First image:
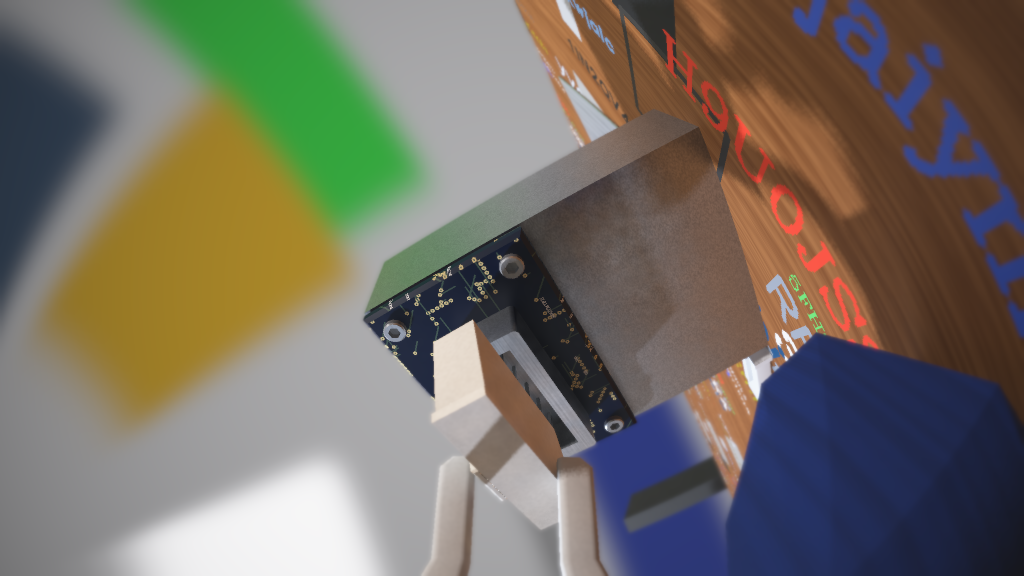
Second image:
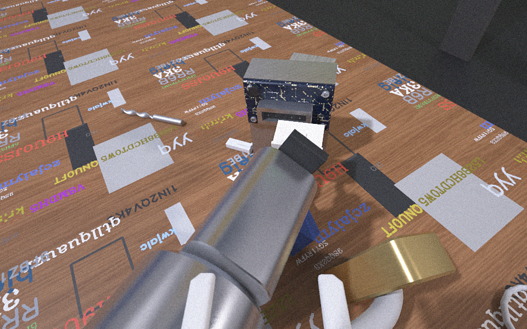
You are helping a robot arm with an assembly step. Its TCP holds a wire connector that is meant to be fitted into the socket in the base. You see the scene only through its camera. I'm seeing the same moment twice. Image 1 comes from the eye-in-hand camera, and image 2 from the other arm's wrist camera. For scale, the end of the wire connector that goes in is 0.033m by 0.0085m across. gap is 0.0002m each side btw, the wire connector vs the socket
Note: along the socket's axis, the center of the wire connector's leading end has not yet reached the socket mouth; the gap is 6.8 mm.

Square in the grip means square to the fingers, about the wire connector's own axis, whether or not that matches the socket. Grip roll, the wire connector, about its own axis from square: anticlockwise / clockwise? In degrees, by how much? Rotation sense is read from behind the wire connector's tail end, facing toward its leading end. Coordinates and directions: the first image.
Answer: anticlockwise, 29 degrees
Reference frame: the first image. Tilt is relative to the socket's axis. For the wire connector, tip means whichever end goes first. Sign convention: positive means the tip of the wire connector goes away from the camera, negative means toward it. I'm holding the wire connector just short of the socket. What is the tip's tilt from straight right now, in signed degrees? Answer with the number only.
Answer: 2
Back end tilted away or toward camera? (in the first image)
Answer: toward
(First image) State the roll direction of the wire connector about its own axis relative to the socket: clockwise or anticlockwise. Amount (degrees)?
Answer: clockwise, 1 degree
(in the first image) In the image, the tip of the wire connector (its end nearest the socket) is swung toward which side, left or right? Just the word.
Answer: left
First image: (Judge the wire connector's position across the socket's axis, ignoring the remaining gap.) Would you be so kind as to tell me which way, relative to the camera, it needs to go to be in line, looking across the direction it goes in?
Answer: Away from the camera
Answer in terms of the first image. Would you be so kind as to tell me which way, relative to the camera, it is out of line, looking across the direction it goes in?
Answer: Toward the camera
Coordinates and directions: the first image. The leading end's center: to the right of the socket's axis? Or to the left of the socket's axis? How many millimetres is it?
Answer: left, 6.1 mm
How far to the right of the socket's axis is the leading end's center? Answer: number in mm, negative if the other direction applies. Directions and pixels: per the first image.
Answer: -6.1
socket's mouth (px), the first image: x=529, y=408
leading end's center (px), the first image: x=498, y=389
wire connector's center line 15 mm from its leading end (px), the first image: x=510, y=442
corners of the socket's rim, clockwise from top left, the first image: x=472, y=368, x=509, y=350, x=578, y=441, x=546, y=456
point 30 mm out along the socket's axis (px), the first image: x=545, y=519
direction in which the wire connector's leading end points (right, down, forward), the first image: [-0.16, -0.43, 0.89]
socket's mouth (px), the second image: x=283, y=118
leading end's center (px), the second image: x=301, y=126
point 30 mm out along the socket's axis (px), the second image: x=275, y=147
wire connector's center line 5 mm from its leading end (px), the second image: x=300, y=131
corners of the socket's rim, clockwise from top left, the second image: x=261, y=111, x=306, y=115, x=305, y=124, x=262, y=120
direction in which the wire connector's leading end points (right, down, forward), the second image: [0.22, -0.82, 0.54]
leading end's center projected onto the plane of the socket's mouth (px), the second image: x=302, y=120
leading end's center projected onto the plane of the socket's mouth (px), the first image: x=497, y=368
